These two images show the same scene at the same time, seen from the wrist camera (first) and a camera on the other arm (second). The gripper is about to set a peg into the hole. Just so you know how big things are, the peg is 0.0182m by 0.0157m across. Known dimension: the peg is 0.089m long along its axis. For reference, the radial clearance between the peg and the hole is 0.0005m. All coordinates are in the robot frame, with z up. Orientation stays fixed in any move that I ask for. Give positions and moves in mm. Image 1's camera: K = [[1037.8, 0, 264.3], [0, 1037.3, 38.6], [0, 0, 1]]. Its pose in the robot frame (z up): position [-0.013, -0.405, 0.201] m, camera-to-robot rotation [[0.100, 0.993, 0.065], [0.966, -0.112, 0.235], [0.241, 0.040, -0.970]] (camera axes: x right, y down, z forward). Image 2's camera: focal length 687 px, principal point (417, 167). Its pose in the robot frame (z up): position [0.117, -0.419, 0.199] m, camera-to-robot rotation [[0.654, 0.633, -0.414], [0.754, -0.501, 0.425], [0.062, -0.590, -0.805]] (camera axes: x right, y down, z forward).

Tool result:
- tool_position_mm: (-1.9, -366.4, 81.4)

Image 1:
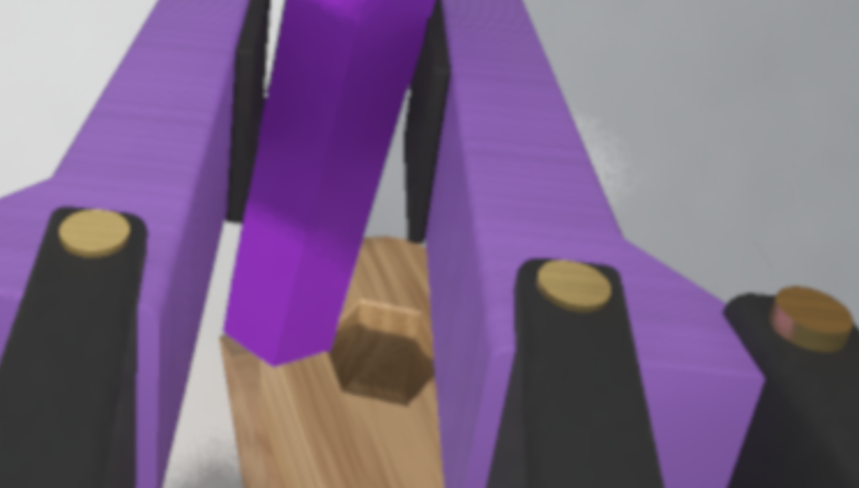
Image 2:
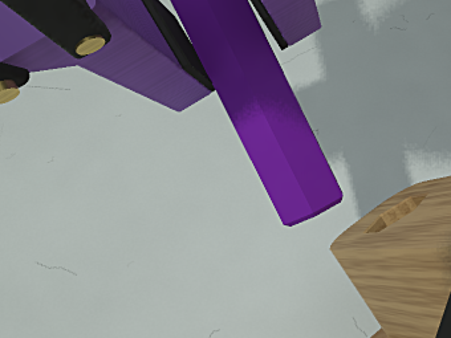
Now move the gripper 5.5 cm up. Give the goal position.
(-1.9, -366.4, 136.4)
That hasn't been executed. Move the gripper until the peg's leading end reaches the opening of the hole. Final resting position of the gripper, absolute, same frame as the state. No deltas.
(7.9, -348.8, 75.8)
